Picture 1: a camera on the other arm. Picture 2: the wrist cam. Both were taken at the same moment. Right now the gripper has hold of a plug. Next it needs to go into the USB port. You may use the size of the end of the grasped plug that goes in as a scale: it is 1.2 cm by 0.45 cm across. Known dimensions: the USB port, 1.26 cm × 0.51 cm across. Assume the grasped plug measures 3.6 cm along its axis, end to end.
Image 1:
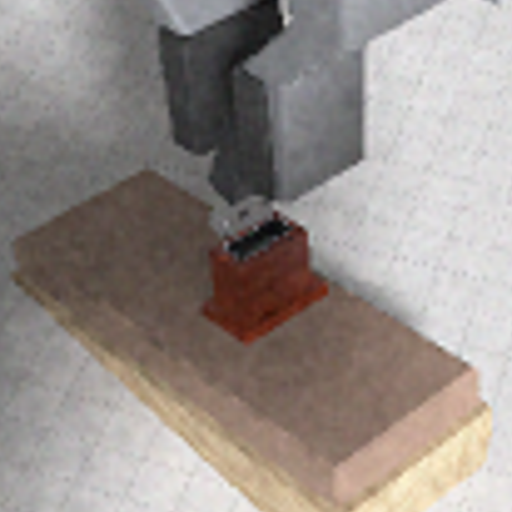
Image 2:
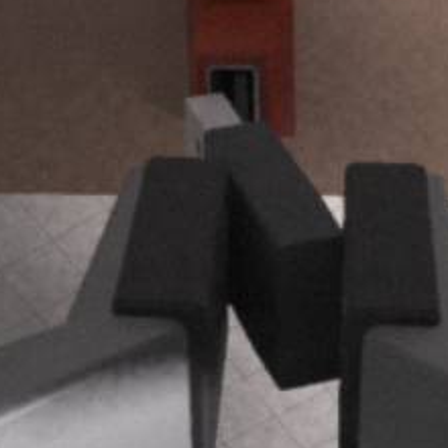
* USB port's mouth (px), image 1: (258, 238)
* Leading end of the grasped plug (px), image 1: (240, 219)
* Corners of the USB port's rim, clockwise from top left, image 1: (224, 247), (274, 217), (293, 228), (242, 259)
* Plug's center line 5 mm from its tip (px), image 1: (246, 202)
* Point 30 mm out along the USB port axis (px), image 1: (246, 99)
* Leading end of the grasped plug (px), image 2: (204, 142)
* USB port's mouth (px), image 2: (233, 116)
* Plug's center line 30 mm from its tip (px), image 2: (291, 282)
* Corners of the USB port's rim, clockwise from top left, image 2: (209, 68), (254, 68), (257, 163), (214, 163)
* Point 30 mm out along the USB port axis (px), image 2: (210, 270)
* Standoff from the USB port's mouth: 3.5 mm
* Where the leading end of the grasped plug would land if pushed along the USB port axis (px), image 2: (207, 126)
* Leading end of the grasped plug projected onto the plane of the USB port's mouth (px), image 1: (242, 234)
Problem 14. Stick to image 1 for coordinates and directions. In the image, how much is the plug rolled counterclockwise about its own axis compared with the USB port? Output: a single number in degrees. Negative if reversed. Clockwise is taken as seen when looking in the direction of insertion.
-1.5
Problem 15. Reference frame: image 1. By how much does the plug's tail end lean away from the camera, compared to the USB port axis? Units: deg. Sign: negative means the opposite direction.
-15.7
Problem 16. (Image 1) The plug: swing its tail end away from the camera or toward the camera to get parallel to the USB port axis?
Away
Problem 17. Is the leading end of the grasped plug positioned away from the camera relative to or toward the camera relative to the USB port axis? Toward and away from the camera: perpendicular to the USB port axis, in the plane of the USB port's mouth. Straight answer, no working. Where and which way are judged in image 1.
Away
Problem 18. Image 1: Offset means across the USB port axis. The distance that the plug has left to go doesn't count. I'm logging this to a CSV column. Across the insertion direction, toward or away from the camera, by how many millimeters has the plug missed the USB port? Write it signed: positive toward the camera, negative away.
-1.6
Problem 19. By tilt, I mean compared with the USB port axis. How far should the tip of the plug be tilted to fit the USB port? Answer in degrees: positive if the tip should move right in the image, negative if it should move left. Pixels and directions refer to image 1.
+14.7°
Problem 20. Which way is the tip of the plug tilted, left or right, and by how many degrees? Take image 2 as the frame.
Left, 20.5 degrees
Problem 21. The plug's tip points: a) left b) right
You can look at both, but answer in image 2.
a
